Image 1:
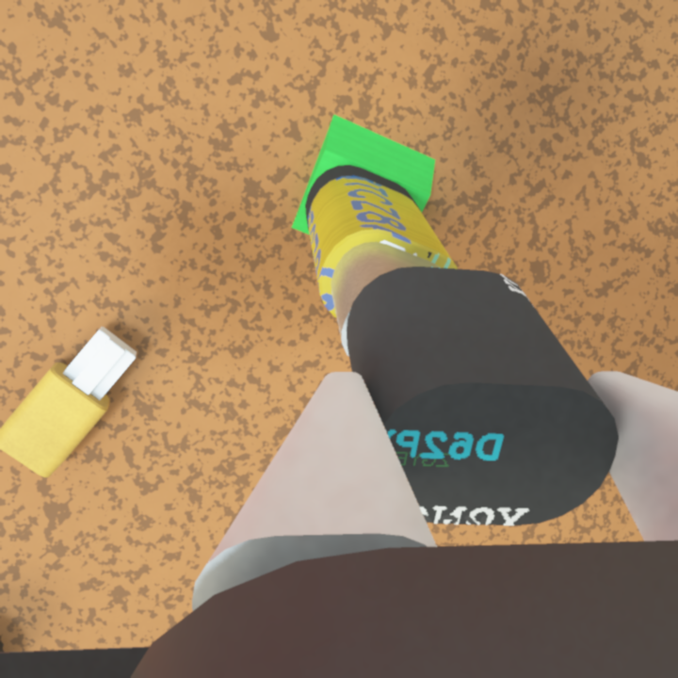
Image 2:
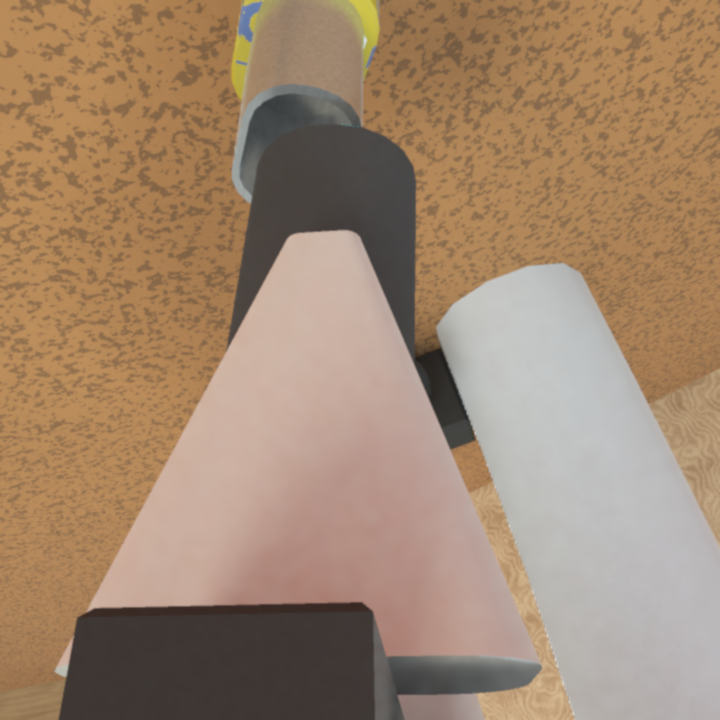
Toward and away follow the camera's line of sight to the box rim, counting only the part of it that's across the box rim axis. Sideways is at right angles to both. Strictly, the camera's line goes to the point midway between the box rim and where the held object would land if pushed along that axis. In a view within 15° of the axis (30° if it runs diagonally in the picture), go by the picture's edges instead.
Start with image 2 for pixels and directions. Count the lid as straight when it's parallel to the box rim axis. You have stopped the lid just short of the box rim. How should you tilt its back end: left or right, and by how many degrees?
Right, 2°

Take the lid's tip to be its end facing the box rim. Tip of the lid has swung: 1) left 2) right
2

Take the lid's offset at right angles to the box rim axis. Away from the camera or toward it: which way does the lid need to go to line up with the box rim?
toward

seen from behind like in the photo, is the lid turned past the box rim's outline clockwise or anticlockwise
anticlockwise

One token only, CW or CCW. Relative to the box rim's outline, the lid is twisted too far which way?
CCW

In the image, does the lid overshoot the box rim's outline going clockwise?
No.

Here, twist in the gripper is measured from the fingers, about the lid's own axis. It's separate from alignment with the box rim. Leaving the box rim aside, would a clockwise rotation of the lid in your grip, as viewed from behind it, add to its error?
Yes

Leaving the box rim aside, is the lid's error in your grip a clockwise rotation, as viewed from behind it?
Yes

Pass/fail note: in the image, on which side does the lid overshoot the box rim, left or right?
Right

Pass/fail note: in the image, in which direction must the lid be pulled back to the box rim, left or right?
Left

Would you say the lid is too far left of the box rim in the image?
No
